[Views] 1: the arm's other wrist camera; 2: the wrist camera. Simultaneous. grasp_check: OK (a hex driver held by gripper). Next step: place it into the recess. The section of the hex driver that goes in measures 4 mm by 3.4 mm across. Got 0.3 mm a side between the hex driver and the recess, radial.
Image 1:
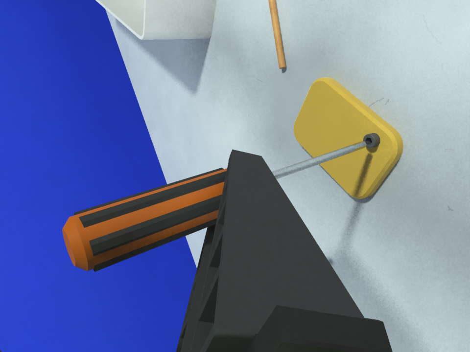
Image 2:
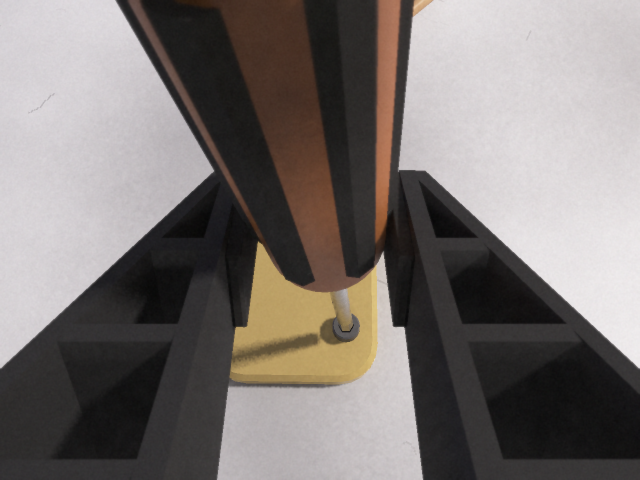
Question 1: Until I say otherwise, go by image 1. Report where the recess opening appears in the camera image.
(368,141)
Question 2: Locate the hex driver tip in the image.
(363,144)
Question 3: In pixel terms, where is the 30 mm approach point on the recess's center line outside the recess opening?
(332,150)
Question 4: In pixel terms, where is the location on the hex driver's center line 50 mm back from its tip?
(297,167)
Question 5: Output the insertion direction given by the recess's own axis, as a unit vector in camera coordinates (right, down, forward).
[0.81, -0.20, 0.55]
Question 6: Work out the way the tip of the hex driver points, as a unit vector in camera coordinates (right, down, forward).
[0.81, -0.26, 0.53]
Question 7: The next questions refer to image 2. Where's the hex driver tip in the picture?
(346,325)
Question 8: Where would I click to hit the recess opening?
(346,325)
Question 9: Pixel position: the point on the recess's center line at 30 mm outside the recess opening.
(347,299)
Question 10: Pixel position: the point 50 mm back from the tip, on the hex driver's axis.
(336,282)
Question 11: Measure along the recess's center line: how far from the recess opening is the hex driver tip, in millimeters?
6 mm
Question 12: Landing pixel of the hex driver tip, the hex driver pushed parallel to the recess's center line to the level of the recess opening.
(345,329)
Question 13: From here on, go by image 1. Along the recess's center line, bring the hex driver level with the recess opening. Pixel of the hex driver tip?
(370,142)
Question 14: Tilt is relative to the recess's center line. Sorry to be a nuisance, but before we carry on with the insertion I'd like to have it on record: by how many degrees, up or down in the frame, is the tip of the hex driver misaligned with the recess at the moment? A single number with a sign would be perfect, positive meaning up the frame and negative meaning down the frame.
+3°
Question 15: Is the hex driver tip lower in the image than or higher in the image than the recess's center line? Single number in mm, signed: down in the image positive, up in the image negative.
1
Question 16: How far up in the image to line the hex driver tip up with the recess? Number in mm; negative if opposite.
1
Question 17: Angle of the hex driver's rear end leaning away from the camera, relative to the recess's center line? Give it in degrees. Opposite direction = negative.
1
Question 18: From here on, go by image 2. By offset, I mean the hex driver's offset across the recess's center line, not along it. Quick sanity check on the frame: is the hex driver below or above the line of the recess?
Below
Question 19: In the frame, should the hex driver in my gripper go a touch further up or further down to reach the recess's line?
up
